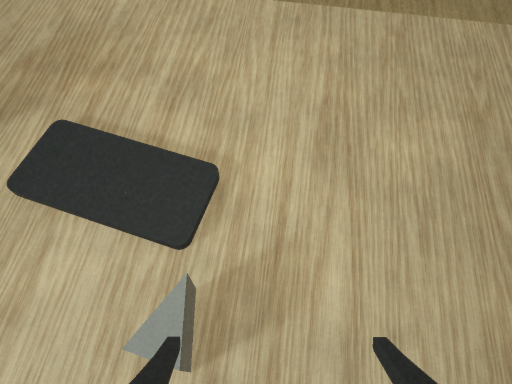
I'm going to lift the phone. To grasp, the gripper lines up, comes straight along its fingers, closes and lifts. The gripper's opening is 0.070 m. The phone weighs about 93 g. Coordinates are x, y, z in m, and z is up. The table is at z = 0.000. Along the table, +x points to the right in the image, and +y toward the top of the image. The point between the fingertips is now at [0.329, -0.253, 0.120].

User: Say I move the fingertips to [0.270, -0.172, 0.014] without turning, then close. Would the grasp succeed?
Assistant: No.

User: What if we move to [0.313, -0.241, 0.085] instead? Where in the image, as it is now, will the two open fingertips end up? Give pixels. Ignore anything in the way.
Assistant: [161, 320] and [311, 320]
